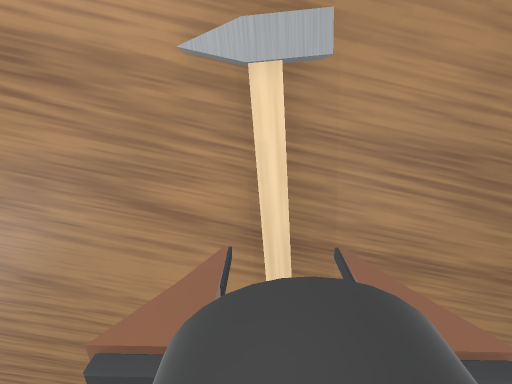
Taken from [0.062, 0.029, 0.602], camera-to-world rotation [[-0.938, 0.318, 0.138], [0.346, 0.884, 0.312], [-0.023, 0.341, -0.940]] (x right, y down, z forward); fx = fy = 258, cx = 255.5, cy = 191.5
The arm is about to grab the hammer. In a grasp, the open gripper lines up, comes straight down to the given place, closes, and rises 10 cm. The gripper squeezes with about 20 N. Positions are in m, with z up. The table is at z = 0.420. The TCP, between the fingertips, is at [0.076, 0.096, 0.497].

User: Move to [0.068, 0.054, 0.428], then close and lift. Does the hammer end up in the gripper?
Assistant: Yes.

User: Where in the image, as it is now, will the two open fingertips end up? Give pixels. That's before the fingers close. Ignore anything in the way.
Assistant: [230, 140] and [302, 140]

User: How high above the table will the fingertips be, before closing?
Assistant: 0.008 m

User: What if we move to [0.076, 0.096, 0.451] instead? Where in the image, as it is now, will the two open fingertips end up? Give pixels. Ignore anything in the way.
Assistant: [239, 211] and [315, 211]

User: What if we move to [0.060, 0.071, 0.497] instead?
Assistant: [245, 194] and [356, 195]

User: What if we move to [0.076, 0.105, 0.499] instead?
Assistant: [238, 269] and [340, 270]

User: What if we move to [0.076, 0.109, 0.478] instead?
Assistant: [244, 251] and [331, 252]

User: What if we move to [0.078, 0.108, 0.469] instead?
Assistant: [242, 242] and [324, 242]

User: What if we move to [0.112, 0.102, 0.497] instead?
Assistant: [170, 281] and [266, 282]

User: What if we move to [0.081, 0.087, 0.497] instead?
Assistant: [215, 239] and [319, 240]

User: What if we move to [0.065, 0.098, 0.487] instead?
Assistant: [256, 236] and [351, 237]
